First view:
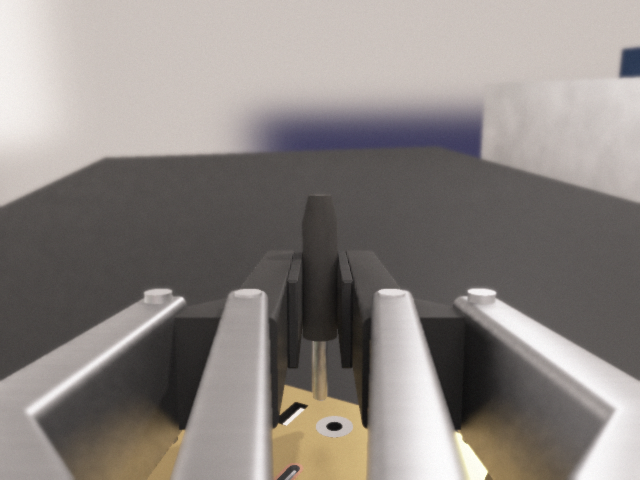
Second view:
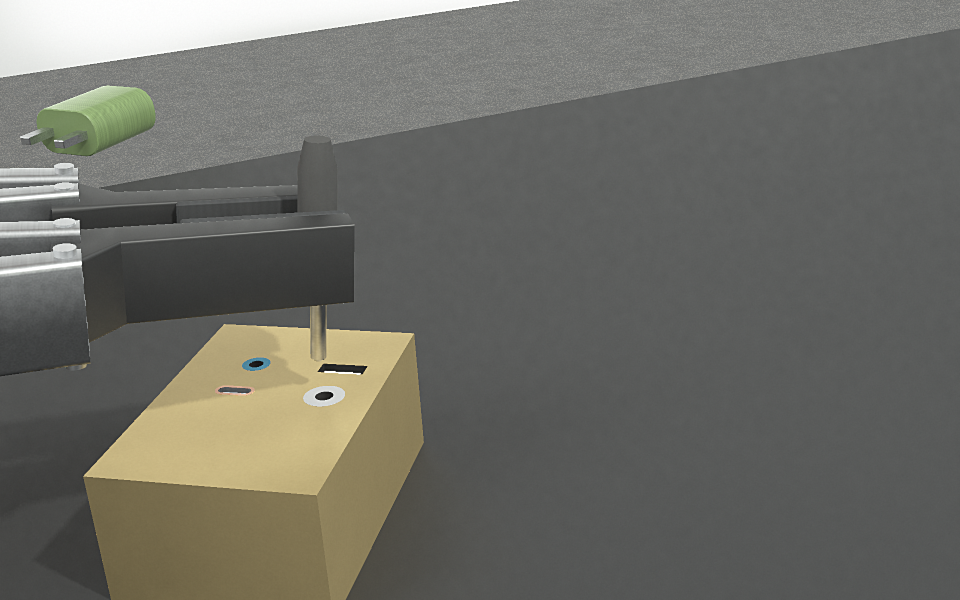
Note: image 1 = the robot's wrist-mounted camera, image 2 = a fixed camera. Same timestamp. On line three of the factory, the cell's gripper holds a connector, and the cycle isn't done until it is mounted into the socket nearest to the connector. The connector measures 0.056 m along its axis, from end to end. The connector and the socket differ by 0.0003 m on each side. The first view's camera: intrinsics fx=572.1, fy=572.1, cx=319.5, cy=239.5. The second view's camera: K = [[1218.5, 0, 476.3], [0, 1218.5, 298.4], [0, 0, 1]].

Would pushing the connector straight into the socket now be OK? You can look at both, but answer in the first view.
No. Tilt the connector's top 6.0° toward the viewer, pivoting on its tip. Move the connector 4 mm to the right. Then push it straight in.
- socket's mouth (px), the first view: x=334, y=426
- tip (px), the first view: x=320, y=399
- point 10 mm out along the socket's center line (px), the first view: x=333, y=394
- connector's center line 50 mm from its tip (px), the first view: x=320, y=218
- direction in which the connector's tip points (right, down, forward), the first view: [0.00, 0.99, 0.15]
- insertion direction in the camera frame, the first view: [0.02, 0.97, 0.25]
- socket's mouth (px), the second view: x=324, y=396
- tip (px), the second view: x=318, y=358
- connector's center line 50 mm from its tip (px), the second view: x=317, y=164
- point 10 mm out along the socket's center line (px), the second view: x=319, y=360
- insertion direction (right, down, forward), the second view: [0.06, 0.91, 0.41]
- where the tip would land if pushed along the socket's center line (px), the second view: x=322, y=388
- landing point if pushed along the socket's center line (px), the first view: x=320, y=426
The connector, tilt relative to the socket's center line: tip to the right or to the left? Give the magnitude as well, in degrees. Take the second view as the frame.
left, 6.1°
